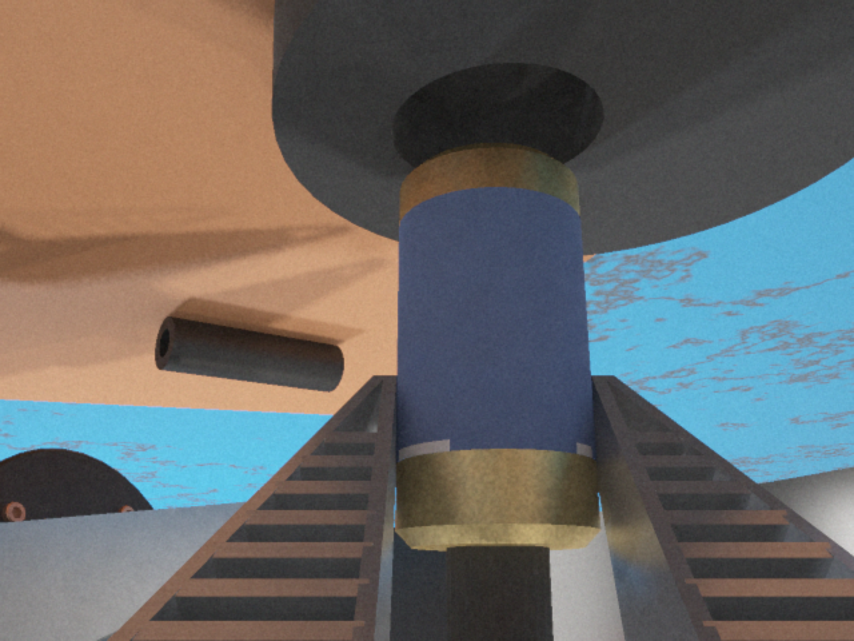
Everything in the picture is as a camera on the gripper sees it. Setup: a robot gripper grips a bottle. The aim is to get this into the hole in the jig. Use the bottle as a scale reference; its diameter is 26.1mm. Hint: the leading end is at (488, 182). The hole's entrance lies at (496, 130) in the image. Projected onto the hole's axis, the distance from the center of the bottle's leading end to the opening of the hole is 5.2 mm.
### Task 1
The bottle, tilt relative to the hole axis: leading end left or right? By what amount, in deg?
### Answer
Right, 2.7°
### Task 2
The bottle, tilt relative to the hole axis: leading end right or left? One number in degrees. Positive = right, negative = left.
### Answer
2.7
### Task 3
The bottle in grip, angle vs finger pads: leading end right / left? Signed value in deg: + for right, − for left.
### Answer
0.0
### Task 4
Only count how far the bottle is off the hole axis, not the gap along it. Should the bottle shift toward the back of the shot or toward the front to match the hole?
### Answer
Toward the front
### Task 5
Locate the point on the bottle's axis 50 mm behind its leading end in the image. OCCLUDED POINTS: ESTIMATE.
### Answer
(497, 531)
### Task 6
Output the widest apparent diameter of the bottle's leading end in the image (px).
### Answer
150 px
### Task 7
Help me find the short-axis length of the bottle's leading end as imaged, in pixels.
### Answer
72 px
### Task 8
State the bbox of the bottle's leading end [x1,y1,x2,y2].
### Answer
[413, 142, 563, 215]
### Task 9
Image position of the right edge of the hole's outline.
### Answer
(603, 119)
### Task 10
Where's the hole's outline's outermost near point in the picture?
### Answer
(492, 63)
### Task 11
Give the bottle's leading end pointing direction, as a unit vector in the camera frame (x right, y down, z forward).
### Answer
[0.00, -0.95, 0.32]
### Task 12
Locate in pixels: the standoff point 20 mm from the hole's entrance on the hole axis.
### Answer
(507, 258)
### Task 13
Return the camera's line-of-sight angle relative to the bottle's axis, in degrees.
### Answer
61.4°
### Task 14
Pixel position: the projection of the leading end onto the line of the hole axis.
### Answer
(499, 162)
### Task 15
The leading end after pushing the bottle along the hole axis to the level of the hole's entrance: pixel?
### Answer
(485, 151)
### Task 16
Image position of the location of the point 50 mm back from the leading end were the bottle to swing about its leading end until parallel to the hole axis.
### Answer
(515, 531)
